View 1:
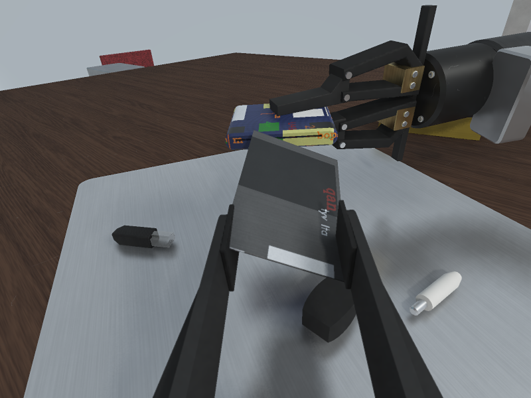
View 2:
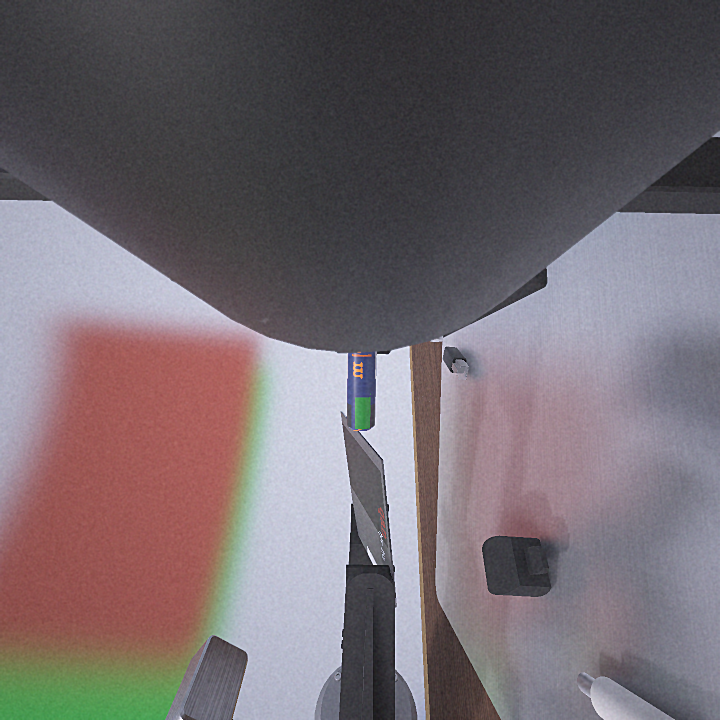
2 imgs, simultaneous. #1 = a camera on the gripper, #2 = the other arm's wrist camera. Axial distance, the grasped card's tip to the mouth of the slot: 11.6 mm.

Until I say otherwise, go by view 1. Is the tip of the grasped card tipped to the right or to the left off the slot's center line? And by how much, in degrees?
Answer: right, 6°
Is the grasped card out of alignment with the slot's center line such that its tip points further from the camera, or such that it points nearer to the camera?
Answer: nearer
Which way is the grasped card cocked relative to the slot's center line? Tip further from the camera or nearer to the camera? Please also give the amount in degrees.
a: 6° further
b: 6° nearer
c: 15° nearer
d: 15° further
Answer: b
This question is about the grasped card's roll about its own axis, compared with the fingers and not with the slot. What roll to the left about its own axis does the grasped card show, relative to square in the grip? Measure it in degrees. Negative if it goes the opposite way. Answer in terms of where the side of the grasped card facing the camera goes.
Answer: -23
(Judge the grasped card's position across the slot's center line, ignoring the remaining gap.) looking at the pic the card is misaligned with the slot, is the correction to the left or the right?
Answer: to the left
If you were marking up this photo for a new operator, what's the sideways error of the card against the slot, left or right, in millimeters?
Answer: Right, 10.6 mm
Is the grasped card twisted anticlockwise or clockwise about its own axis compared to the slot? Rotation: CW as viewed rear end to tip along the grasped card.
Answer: clockwise
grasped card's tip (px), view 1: (296, 145)
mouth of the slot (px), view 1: (278, 137)
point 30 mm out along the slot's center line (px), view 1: (278, 161)
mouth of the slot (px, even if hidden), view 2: (358, 402)
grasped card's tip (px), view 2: (358, 431)
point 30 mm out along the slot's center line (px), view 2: (358, 455)
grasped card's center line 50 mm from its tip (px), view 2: (368, 513)
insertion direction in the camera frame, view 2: [0.02, -0.98, -0.20]
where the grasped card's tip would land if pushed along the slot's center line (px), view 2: (359, 409)
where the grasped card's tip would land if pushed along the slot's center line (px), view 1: (295, 137)
